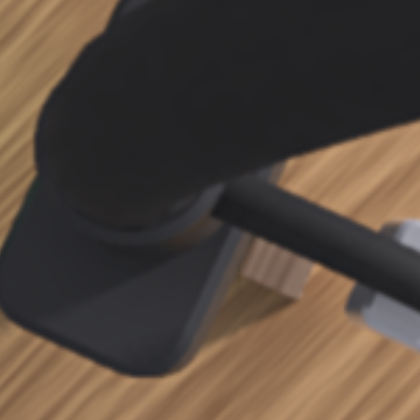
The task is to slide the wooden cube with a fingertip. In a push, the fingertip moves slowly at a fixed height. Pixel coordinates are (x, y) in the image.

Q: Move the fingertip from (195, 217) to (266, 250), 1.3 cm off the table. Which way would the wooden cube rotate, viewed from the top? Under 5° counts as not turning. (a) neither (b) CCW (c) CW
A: a
